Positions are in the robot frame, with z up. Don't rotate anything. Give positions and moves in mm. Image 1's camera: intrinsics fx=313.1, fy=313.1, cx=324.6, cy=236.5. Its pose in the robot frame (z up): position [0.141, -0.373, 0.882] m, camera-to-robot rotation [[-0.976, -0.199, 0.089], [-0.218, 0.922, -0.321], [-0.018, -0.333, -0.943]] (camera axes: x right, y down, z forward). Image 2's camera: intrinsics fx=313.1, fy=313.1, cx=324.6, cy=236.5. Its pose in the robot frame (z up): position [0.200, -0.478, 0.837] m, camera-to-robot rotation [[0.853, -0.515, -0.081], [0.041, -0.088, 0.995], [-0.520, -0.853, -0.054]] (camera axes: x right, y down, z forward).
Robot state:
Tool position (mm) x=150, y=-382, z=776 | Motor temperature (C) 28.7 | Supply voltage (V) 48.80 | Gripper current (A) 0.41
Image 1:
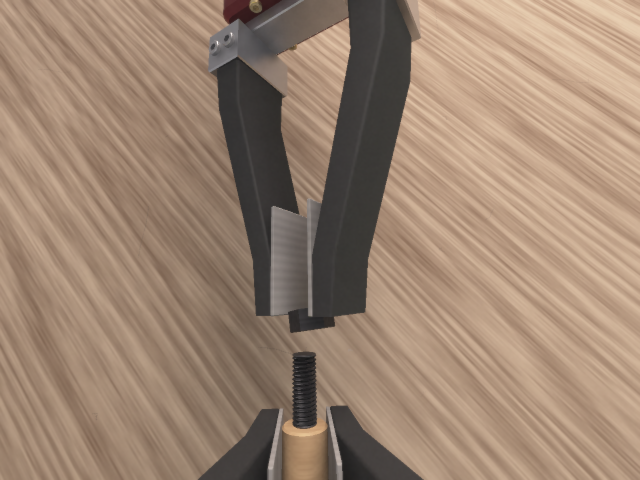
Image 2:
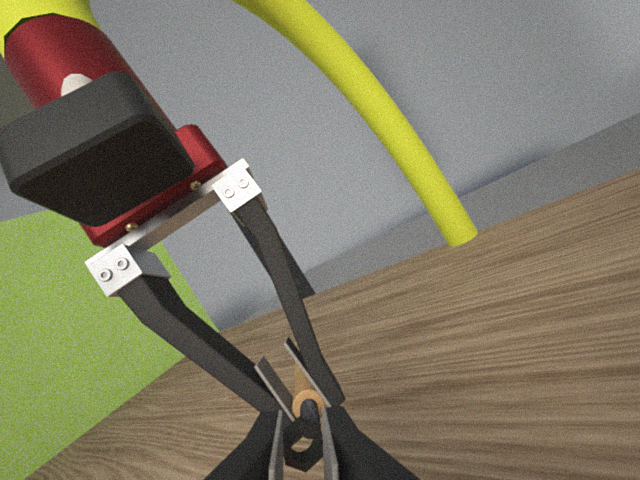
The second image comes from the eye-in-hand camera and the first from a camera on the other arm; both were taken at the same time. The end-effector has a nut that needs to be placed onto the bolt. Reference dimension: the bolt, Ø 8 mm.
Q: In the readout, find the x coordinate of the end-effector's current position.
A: 150 mm
